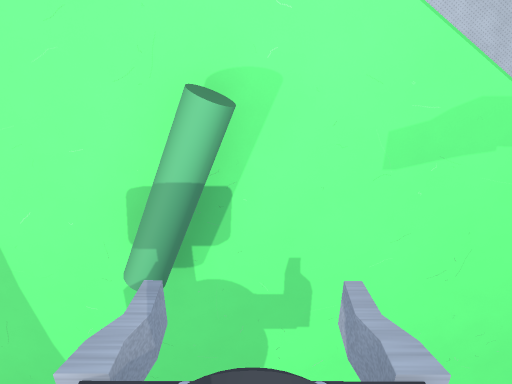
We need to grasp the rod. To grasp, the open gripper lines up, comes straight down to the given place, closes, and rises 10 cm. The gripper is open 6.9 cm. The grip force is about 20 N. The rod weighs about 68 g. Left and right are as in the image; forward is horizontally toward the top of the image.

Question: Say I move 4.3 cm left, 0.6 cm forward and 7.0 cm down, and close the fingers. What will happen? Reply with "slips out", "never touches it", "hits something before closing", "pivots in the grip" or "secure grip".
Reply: slips out
